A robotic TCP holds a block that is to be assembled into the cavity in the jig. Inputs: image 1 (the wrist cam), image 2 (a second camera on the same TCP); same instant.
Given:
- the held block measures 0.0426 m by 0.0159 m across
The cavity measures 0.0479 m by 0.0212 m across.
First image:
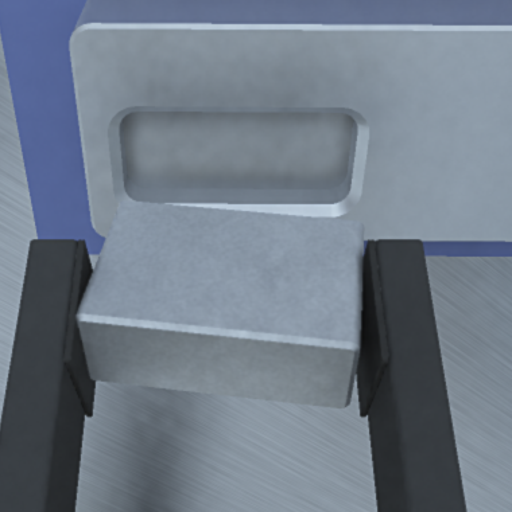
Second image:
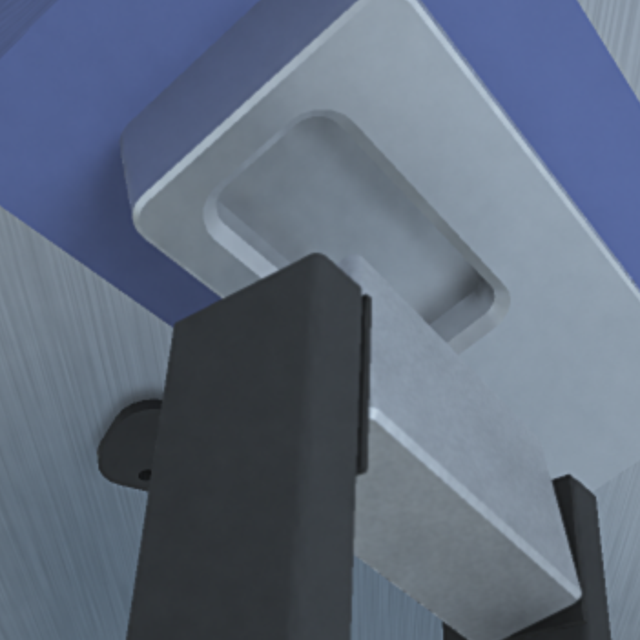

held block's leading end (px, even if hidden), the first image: [239, 242]
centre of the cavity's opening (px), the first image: [238, 164]
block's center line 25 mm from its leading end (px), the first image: [218, 347]
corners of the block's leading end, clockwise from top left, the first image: [123, 200], [360, 221], [351, 282], [131, 260]
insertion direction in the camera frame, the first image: [0.00, -0.63, 0.78]
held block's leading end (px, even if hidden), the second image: [410, 383]
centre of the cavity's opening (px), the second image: [370, 264]
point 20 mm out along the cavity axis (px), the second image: [407, 350]
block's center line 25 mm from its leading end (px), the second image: [430, 522]
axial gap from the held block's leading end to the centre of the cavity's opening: 25.7 mm
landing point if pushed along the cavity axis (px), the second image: [363, 271]
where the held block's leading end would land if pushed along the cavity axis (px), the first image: [238, 171]
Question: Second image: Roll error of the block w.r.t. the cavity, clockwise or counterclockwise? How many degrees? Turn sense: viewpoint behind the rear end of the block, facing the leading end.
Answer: 0 deg
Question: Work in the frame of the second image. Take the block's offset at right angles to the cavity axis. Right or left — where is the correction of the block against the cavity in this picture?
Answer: Right
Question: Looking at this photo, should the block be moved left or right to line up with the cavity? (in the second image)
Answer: It should be moved right.
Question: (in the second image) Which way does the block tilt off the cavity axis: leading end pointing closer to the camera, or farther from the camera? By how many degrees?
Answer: farther, 6 deg
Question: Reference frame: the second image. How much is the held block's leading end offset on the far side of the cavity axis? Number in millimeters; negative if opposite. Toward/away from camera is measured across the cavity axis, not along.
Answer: 0.5
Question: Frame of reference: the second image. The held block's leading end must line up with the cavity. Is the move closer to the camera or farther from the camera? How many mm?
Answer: closer, 0.5 mm
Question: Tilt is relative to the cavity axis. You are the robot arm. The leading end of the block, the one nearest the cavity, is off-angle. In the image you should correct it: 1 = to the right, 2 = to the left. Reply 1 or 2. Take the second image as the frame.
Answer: 2
